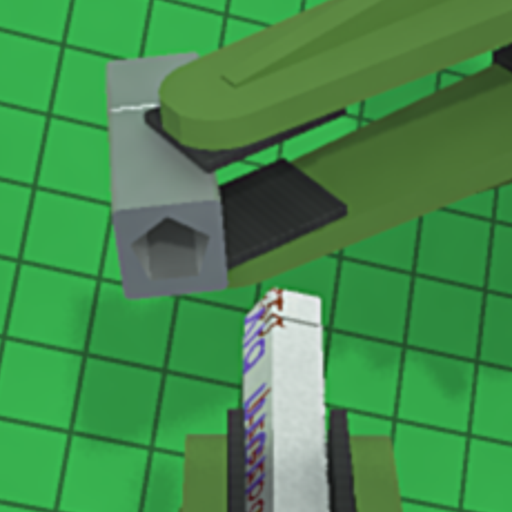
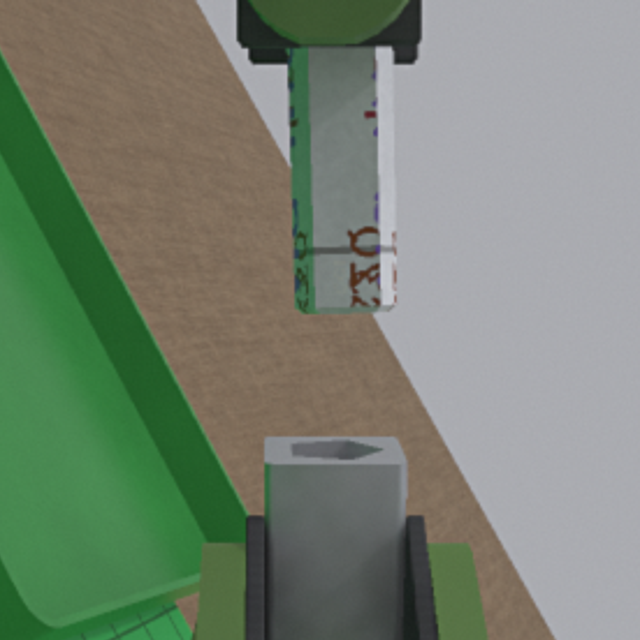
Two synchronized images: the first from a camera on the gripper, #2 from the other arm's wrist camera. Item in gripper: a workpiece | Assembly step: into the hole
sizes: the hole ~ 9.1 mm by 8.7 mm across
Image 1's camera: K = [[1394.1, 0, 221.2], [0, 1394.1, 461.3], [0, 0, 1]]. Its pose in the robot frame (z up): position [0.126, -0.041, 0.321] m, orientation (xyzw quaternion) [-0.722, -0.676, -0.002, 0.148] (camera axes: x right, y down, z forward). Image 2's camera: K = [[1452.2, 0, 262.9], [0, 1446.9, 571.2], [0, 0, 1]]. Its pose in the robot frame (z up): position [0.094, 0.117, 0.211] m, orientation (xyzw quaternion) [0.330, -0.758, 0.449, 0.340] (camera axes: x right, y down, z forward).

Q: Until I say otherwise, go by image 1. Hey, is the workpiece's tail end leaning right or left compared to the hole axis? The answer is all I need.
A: left
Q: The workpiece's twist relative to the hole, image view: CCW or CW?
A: CCW
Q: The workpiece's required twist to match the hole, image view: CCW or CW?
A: CW
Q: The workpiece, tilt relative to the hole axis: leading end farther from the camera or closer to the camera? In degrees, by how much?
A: 2 deg closer
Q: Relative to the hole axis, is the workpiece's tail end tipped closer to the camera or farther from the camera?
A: farther
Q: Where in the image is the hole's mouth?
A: x=171, y=251
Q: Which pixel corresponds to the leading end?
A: x=286, y=314
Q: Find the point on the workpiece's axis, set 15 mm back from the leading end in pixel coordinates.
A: x=287, y=414
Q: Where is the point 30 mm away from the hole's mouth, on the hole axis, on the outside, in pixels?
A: x=188, y=431
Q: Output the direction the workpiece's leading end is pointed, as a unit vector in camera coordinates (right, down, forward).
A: [0.02, -0.74, 0.68]
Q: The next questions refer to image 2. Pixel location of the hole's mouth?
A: x=333, y=449
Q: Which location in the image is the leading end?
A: x=346, y=313
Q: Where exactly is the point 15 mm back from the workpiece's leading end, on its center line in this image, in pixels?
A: x=342, y=124
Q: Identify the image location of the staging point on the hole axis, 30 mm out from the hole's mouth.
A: x=338, y=111
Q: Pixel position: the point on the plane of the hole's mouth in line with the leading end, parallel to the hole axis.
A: x=344, y=477
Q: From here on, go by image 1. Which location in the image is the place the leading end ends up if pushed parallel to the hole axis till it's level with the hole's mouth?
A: x=272, y=237
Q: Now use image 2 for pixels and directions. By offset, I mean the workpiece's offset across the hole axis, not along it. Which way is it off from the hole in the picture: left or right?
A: Right
